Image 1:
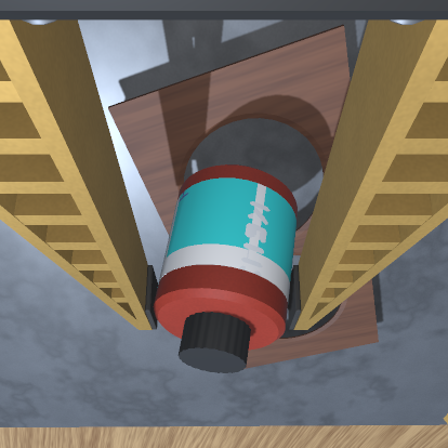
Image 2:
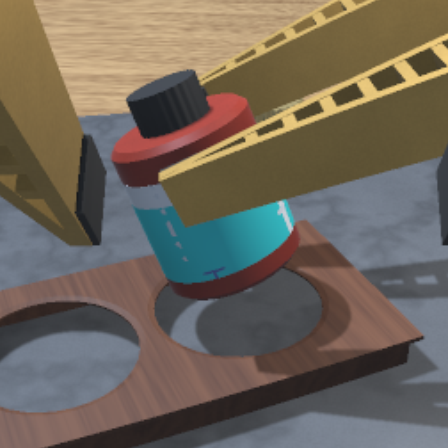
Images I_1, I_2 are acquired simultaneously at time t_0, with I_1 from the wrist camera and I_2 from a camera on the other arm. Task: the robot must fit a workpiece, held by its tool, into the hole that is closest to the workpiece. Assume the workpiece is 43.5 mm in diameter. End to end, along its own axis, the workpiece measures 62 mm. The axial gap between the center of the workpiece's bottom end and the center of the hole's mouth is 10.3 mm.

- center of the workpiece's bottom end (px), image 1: (238, 204)
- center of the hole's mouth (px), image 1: (253, 190)
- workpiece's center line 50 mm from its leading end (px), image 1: (217, 328)
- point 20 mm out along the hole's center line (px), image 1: (255, 220)
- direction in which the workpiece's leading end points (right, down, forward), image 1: [0.14, -0.91, 0.38]
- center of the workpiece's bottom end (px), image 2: (236, 264)
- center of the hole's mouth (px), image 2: (238, 302)
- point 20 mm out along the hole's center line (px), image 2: (237, 247)
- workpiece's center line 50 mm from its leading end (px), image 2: (175, 120)
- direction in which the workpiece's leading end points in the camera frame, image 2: [0.35, 0.84, 0.42]
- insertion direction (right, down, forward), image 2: [-0.01, 0.84, 0.54]
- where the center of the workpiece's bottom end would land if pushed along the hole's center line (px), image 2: (237, 291)
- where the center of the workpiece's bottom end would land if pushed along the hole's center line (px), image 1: (237, 189)
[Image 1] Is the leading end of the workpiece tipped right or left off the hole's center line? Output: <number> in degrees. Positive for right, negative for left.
+10
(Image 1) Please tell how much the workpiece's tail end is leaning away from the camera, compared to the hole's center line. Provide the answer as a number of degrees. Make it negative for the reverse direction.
+19
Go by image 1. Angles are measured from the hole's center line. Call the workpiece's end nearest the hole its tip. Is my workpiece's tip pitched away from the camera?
No.
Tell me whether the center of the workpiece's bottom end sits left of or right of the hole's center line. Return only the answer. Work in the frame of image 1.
left
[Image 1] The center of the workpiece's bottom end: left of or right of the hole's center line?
left
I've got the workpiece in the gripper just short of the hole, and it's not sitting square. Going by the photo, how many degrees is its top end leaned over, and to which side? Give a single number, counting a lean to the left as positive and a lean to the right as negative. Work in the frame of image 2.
20°
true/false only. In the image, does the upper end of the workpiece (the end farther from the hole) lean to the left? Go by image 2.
true
